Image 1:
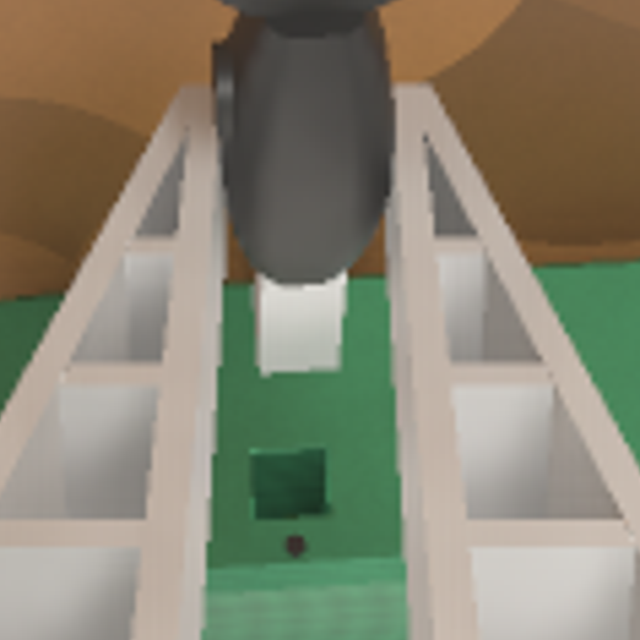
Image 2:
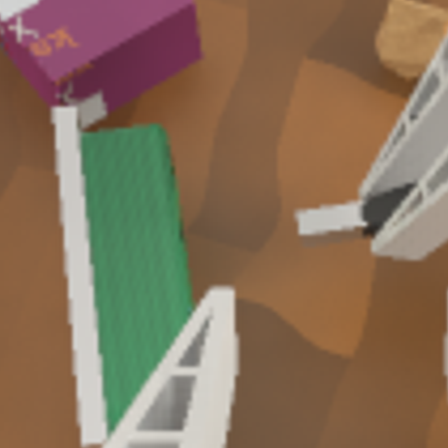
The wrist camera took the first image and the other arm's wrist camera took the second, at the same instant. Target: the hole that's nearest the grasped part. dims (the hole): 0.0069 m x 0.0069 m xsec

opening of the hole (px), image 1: (290, 482)
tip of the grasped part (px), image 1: (295, 337)
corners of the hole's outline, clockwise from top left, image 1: (250, 451), (324, 447), (330, 514), (255, 519)
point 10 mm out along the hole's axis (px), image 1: (289, 428)
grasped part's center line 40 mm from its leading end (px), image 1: (310, 55)
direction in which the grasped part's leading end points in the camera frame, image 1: [-0.03, 0.51, 0.86]
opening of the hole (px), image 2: (182, 248)
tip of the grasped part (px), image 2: (299, 230)
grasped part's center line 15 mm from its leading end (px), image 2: (363, 220)
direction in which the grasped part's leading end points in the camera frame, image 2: [-0.99, 0.16, 0.00]
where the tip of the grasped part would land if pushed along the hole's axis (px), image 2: (182, 246)
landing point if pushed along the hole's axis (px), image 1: (296, 497)
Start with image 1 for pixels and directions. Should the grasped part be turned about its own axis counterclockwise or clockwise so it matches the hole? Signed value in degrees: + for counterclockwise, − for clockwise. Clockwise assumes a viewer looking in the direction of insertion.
-1
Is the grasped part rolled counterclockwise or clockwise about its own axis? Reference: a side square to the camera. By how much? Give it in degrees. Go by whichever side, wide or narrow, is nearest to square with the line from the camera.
counterclockwise, 8 degrees
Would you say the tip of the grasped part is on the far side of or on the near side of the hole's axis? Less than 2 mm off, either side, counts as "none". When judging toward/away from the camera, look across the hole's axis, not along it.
none
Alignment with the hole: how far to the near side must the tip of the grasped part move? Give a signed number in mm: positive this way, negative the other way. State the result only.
-2
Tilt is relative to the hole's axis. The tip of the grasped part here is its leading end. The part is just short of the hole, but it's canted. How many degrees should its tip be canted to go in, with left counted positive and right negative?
-2°
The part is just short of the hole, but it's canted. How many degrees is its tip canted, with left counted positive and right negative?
+2°
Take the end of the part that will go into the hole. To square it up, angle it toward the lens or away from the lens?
Toward the lens
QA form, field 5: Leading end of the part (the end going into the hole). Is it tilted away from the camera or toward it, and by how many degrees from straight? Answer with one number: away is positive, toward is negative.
5°
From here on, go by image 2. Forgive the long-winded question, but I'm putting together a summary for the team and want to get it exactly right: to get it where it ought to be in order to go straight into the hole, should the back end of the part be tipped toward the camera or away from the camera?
Away
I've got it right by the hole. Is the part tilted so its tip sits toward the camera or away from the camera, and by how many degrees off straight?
Tip away from the camera, 5°
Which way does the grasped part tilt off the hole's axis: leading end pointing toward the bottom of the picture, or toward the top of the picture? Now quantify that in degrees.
down, 1 degree
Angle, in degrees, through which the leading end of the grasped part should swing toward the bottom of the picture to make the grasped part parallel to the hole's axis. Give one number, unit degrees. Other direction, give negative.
-1
